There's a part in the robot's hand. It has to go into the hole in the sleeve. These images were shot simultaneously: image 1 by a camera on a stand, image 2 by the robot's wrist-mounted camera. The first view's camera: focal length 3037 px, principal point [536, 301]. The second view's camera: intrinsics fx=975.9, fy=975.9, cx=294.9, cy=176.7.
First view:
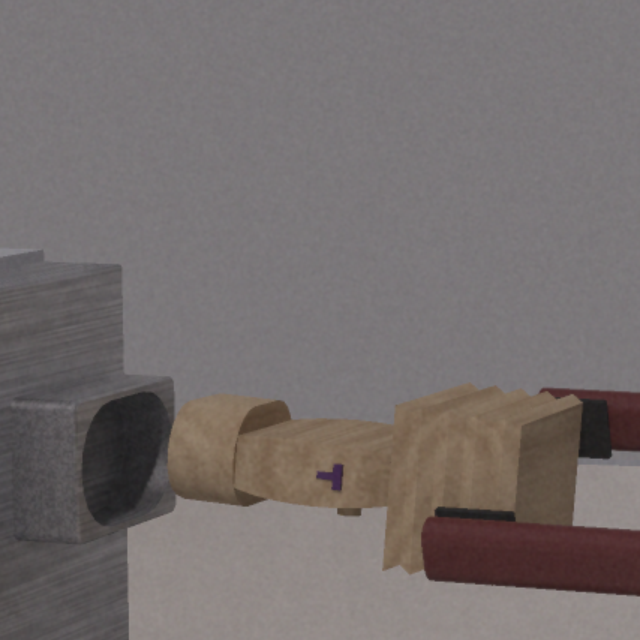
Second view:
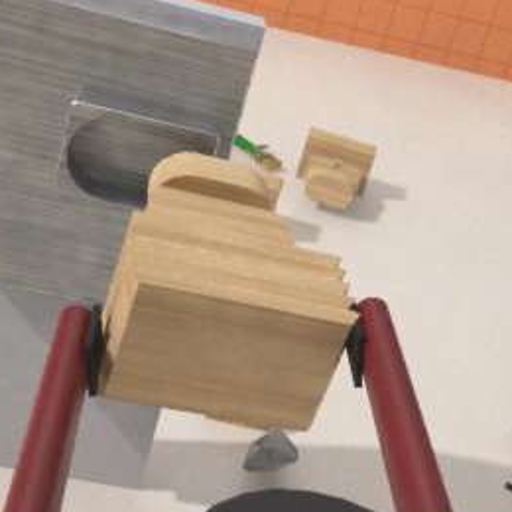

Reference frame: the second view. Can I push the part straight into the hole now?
No. Tilt the part's rear end 4° left and 5° towards the camera, pivoting on its tip. Roll it 3° counterclockwise, as seen from its rear end. Shift the part 18 mm left and 2 mm towards the camera. Then push it straight in.

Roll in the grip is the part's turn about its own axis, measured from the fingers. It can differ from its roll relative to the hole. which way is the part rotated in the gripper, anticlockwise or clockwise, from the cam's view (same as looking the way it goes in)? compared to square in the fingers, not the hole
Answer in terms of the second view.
clockwise

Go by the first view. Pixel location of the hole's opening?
[128, 458]

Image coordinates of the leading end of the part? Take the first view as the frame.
[197, 444]

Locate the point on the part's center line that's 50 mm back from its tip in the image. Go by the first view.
[458, 477]

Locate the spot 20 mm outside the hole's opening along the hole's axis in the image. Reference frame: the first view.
[230, 464]

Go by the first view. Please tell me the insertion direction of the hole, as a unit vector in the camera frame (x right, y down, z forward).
[-0.94, -0.03, 0.35]

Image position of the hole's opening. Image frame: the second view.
[135, 165]

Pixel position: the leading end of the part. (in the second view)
[208, 188]

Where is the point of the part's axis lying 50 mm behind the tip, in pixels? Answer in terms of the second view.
[221, 309]

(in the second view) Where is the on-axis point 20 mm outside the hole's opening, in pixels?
[129, 198]

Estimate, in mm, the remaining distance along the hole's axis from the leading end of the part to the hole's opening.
4 mm

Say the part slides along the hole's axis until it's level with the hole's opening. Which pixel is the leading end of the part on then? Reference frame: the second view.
[208, 181]

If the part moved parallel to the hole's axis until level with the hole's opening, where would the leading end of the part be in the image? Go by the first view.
[176, 443]

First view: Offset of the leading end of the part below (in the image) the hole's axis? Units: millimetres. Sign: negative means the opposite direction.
-3

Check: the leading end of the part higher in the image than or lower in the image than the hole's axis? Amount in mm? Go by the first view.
higher, 3 mm
